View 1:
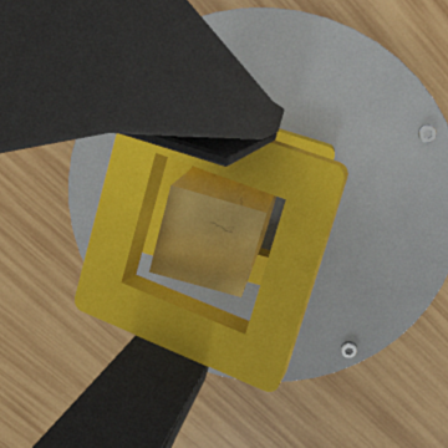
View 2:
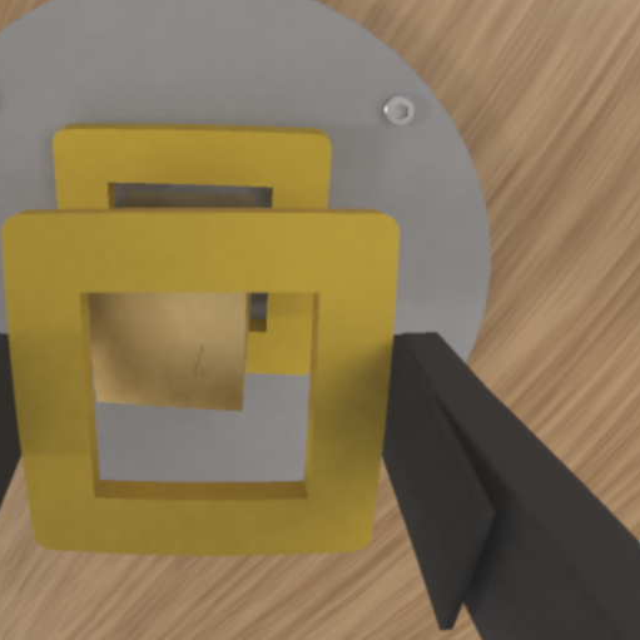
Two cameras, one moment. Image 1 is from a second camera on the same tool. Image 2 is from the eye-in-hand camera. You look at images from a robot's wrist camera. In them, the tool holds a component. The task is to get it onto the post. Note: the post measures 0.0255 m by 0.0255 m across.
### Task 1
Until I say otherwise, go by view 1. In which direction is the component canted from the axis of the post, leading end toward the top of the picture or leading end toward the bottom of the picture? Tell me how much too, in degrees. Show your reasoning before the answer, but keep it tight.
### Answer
Leading end at [211, 236]
10 mm back along its center line: [190, 248]
If it were straight, that would be at [199, 255]
The difference has a component of 6.2 px toward the top of the picture
At about 4.2 px/mm, that's 6.2 / 4.2 = 1.5 mm
Its rear end leans asin(1.5 / 10) = 9° that way, so its leading end points toward the bottom of the picture
Final answer: 9° down

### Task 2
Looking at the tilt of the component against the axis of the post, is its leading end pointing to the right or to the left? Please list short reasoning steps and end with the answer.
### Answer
Leading end at [211, 236]
10 mm back along its center line: [190, 248]
If it were straight, that would be at [199, 255]
The difference has a component of 9.0 px to the left
At about 4.55 px/mm, that's 9.0 / 4.55 = 2.0 mm
Its rear end leans asin(2.0 / 10) = 12° that way, so its leading end points to the right
Final answer: Right

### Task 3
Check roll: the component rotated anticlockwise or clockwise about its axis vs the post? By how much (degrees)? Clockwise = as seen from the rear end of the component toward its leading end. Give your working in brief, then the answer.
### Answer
Across its leading end, its midline runs from [114, 199] to [316, 276]
Matched to the post, that would run from [115, 197] to [316, 278]
So it's rolled about 1° anticlockwise
Final answer: 1° anticlockwise

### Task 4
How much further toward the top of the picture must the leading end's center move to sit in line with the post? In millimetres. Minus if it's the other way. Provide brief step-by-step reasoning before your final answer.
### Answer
Leading end at [211, 236], post at [207, 242]
Gap along the axis ≈ 8.6 mm
Pushed straight on, it lands at [220, 222]
Its miss has a component of 20.2 px toward the top of the picture
Scale that way ≈ 3.56 px/mm
Offset = 20.2 / 3.56 = 5.7 mm
Final answer: -5.7

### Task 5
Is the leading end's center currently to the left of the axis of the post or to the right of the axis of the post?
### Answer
Right

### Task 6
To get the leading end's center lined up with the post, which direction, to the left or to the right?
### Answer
Left

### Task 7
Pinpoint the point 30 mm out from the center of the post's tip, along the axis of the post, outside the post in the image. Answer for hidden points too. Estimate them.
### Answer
[164, 308]

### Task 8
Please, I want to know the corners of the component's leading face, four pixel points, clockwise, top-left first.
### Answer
[141, 94], [351, 165], [283, 381], [89, 298]

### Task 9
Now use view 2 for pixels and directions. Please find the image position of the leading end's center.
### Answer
[200, 388]

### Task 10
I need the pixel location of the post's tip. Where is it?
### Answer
[165, 345]

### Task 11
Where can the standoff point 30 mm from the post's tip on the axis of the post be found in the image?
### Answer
[130, 472]

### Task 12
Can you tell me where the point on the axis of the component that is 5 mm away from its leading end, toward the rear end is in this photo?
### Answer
[200, 402]

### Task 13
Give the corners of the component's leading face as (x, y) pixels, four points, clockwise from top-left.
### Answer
[12, 209], [389, 208], [362, 531], [43, 529]

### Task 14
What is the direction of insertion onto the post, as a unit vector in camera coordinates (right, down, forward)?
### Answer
[0.08, -0.43, 0.90]

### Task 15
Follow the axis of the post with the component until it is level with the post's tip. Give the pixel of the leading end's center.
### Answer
[206, 357]
